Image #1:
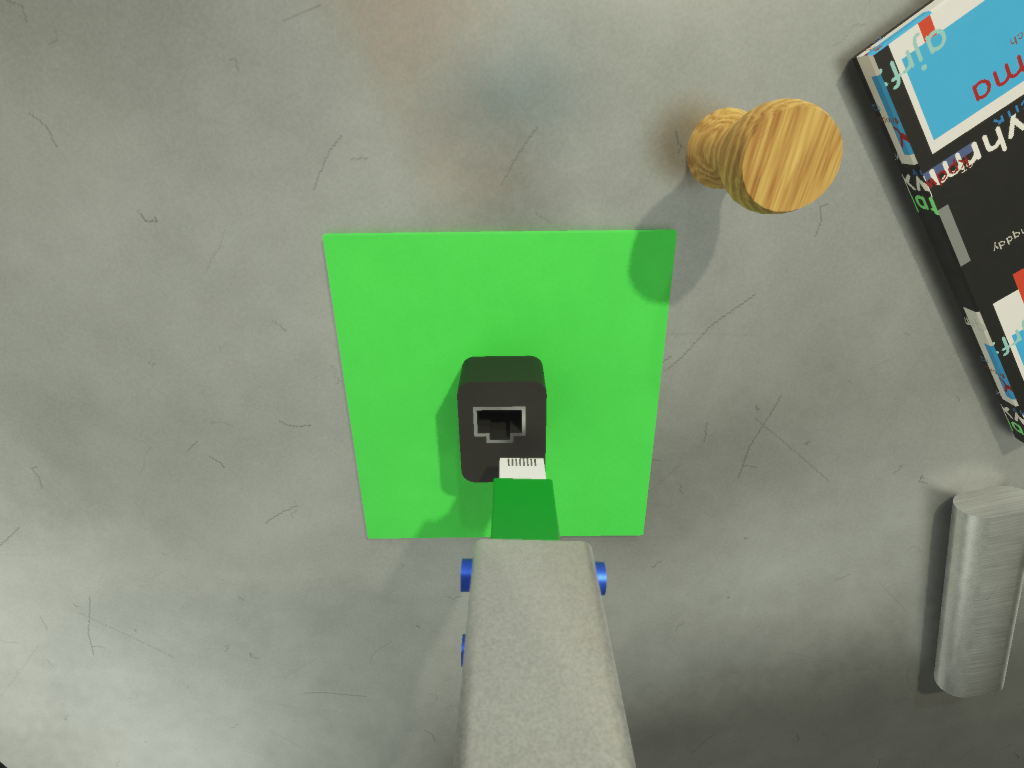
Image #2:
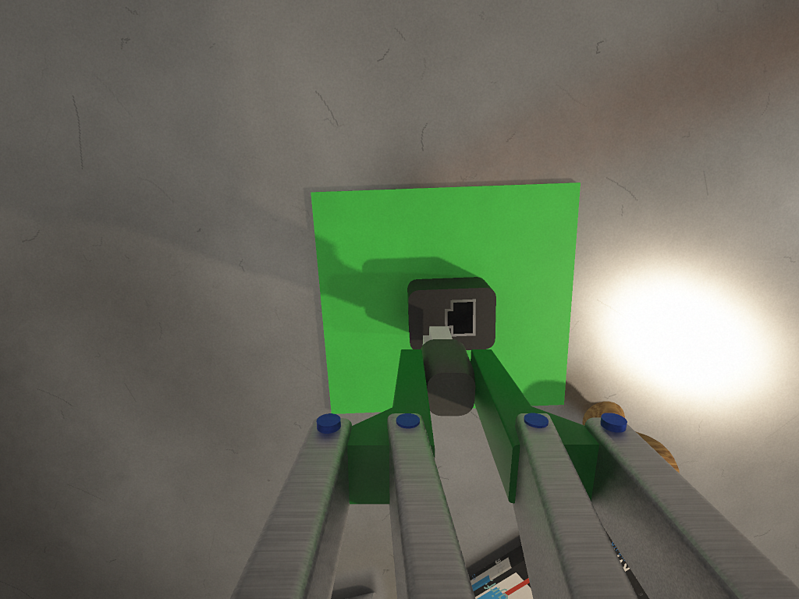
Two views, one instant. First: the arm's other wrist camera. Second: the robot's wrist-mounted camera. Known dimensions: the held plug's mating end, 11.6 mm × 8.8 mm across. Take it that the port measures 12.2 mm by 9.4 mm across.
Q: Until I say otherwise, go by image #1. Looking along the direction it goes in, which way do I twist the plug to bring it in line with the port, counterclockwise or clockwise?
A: Twist it 2° counterclockwise.

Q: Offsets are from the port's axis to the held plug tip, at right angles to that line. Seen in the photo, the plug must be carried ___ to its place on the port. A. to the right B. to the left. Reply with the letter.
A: B

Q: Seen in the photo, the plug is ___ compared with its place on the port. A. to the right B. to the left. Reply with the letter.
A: A

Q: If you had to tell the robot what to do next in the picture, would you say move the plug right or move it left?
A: I'd say move it left.

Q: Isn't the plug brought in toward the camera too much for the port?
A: No
